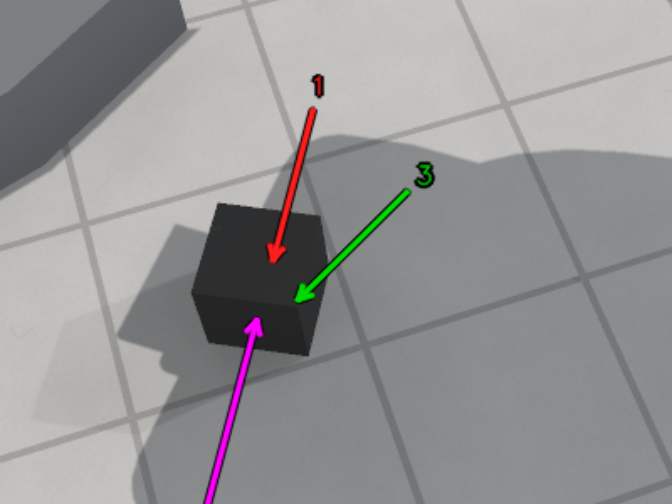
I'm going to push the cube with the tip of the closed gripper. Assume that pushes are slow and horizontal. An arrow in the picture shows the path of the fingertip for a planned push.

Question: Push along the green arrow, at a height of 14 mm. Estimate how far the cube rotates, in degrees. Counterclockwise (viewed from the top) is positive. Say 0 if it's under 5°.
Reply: -46
